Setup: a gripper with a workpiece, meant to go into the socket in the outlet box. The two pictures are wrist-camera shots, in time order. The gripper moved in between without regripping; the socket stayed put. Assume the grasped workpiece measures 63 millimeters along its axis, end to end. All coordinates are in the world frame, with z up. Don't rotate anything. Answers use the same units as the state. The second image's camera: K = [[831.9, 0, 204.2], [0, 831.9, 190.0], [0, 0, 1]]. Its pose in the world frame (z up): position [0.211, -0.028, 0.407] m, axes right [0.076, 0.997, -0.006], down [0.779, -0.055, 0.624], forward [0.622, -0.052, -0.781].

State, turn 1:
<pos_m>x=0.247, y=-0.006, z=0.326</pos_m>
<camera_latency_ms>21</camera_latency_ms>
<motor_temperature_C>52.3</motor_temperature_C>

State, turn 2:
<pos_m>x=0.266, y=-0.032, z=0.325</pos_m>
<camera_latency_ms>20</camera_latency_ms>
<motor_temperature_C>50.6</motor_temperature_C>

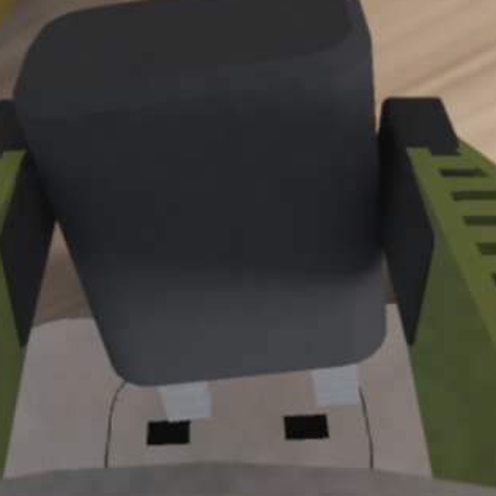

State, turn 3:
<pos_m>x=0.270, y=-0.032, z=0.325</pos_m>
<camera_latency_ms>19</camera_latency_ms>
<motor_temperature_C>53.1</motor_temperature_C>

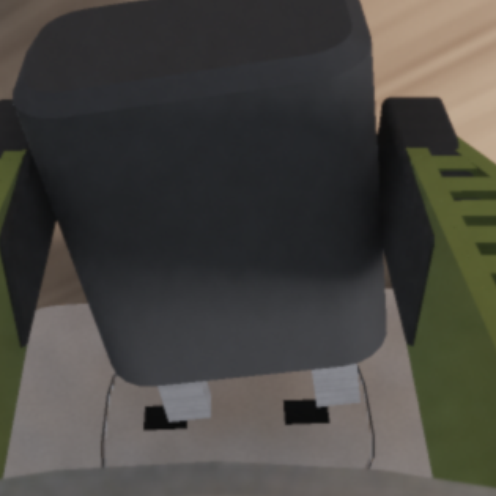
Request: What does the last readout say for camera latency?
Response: 19 ms
